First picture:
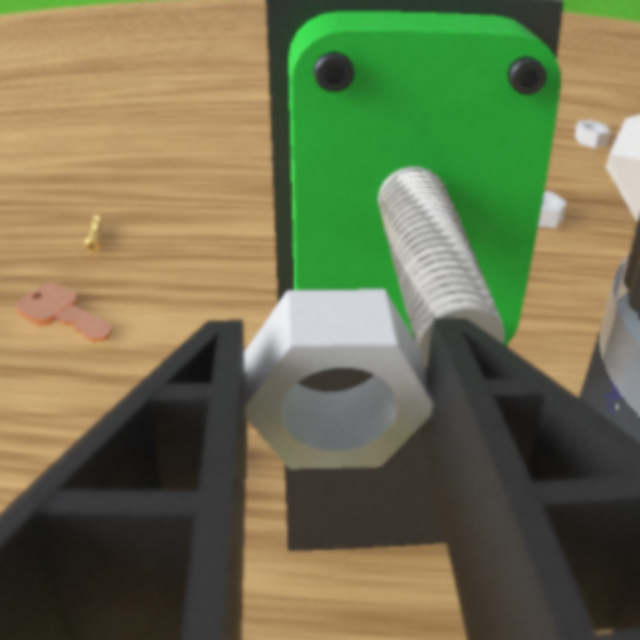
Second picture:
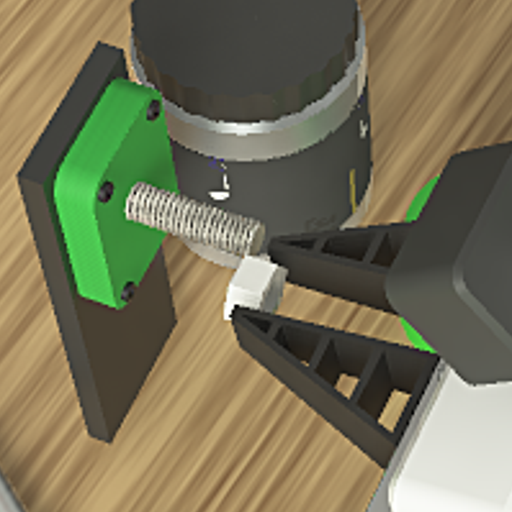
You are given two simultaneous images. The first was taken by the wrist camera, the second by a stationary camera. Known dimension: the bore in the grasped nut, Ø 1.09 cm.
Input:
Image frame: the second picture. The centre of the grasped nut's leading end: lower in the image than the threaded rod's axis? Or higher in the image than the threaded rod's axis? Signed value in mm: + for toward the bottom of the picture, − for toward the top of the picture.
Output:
11.8

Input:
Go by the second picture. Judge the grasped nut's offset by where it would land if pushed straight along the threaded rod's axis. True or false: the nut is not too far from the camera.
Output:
True

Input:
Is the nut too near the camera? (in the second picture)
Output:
Yes
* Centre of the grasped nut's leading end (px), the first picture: (333, 353)
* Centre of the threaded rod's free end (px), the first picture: (461, 343)
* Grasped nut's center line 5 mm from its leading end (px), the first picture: (336, 386)
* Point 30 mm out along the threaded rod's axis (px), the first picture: (531, 584)
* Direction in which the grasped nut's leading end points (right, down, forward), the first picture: [-0.02, -0.65, 0.76]
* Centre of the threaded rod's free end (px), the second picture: (256, 241)
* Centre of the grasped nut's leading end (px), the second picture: (239, 287)
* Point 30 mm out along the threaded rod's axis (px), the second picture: (370, 280)
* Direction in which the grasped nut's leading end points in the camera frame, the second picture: [-0.93, -0.32, 0.19]
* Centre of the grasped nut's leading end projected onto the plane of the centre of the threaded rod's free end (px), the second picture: (232, 285)
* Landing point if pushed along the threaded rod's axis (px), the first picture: (331, 342)

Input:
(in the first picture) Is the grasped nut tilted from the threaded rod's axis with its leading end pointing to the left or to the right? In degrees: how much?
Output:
0 degrees

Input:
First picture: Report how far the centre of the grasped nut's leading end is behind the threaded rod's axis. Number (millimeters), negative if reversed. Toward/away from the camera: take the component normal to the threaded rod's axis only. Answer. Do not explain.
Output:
-3.9
